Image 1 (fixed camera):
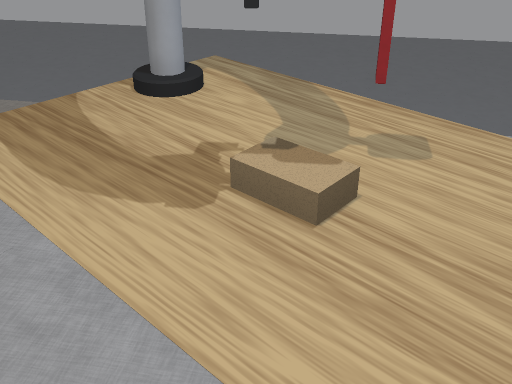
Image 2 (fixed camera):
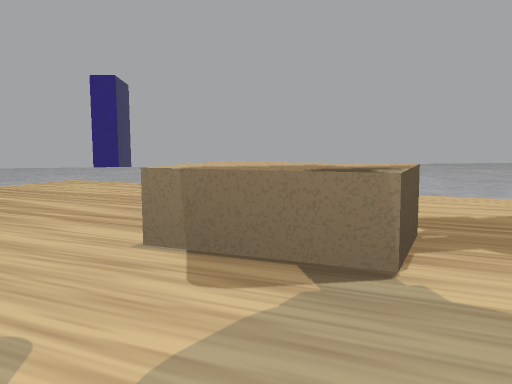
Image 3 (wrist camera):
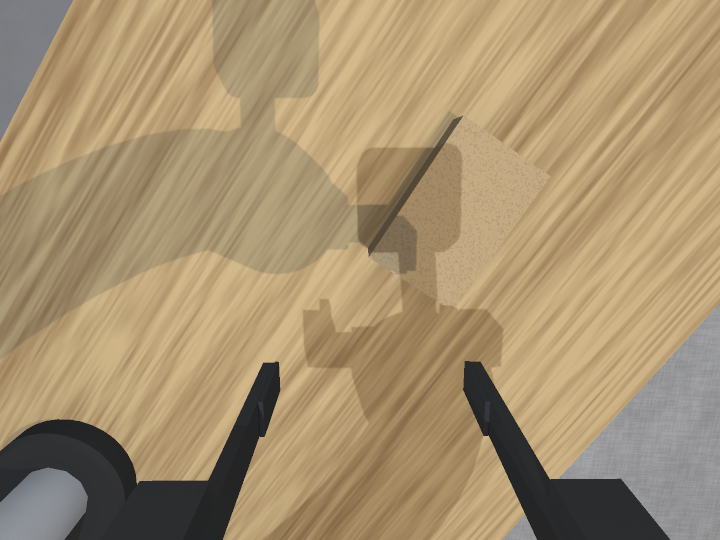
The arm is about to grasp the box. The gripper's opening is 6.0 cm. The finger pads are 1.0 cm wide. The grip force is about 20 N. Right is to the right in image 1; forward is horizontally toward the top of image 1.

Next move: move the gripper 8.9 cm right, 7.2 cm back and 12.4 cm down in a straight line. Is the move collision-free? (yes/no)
yes
